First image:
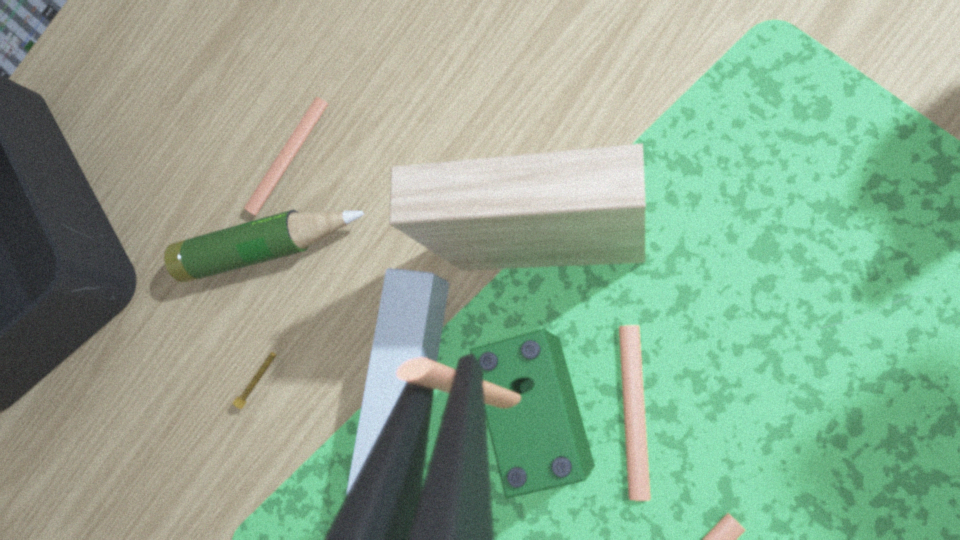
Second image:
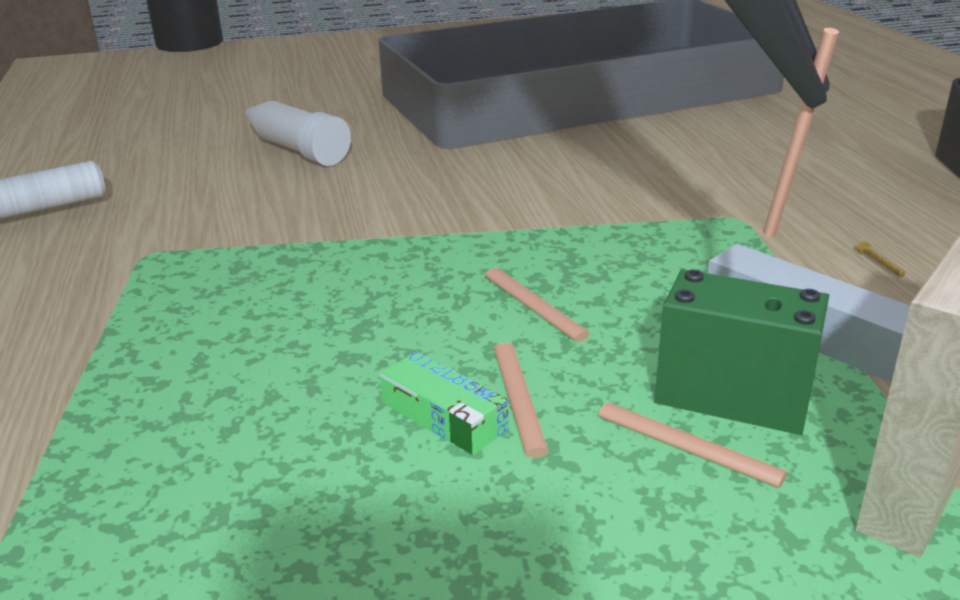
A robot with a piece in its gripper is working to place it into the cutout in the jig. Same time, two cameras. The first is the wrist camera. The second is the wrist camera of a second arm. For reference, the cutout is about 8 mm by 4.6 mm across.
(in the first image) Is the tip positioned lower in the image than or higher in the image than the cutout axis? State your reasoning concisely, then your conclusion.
Tip at (508, 400), cutout at (520, 385)
Gap along the axis ≈ 23.7 mm
Pushed straight in, it lands at (524, 399)
Its miss has a component of 13.1 px down in the image
Scale that way ≈ 3.31 px/mm
Offset = 13.1 / 3.31 = 4.0 mm
So: lower

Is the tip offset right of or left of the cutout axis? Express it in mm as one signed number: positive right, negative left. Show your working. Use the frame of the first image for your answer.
Tip at (508, 400), cutout at (520, 385)
Gap along the axis ≈ 23.7 mm
Pushed straight in, it lands at (524, 399)
Its miss has a component of 3.7 px right
Scale that way ≈ 3.19 px/mm
Offset = 3.7 / 3.19 = 1.2 mm
So: 1.2

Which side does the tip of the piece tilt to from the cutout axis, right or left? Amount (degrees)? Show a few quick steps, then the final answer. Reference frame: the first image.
Tip at (508, 400)
50 mm back along its center line: (433, 375)
If it were straight, that would be at (452, 405)
The difference has a component of 20.3 px left
At about 4.89 px/mm, that's 20.3 / 4.89 = 4.2 mm
Its back end leans asin(4.2 / 50) = 5° that way, so its tip points right
So: right, 5°

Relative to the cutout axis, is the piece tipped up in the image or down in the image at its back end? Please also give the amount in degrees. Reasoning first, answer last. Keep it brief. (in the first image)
Tip at (508, 400)
50 mm back along its center line: (433, 375)
If it were straight, that would be at (452, 405)
The difference has a component of 29.9 px up in the image
At about 5.24 px/mm, that's 29.9 / 5.24 = 5.7 mm
Its back end leans asin(5.7 / 50) = 7° that way, so its tip points down in the image
So: up, 7°

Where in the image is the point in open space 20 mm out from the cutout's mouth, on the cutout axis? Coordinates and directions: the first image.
(506, 385)

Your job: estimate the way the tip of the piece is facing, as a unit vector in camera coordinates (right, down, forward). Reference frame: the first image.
[0.34, 0.29, 0.90]

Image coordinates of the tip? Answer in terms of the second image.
(769, 232)

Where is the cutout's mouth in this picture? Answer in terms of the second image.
(773, 304)

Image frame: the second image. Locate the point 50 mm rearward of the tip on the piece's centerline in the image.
(821, 64)

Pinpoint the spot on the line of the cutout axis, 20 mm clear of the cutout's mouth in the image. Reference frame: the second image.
(782, 245)

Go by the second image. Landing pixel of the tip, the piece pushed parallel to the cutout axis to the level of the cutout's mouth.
(759, 301)

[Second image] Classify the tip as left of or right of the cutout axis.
left
